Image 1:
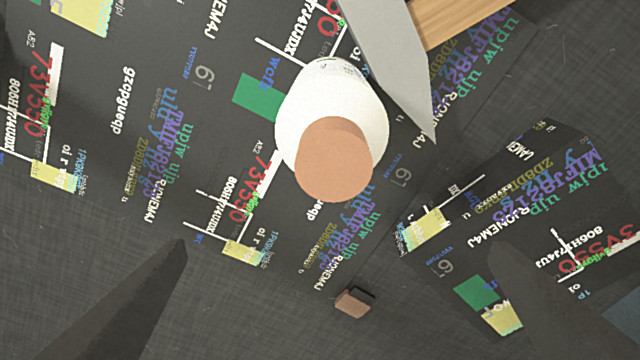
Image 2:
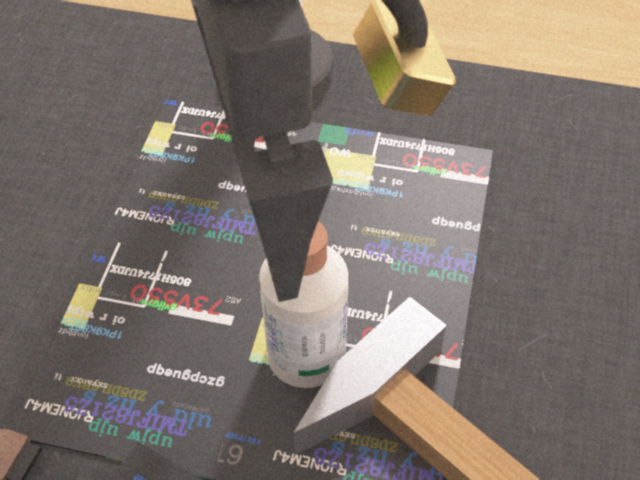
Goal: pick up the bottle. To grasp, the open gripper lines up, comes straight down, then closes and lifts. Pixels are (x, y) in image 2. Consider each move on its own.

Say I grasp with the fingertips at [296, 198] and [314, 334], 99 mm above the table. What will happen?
It's held firmly, and lifts cleanly.

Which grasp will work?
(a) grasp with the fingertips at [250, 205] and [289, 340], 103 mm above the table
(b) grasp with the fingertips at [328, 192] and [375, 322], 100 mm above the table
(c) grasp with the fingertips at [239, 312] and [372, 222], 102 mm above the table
(c)

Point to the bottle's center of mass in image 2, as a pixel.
[305, 308]

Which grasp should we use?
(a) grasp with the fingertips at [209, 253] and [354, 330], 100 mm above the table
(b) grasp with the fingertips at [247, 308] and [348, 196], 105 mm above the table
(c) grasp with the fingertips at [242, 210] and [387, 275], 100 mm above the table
(b)

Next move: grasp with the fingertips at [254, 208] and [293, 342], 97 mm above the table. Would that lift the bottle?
No.

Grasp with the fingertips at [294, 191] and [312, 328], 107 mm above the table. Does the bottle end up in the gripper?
Yes

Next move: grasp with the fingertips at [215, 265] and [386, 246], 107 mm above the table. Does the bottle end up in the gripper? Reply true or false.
true

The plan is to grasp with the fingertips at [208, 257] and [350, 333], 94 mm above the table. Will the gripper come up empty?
Yes.

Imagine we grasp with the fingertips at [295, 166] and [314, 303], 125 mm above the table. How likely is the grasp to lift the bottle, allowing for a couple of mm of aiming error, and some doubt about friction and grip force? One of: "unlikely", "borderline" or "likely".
borderline
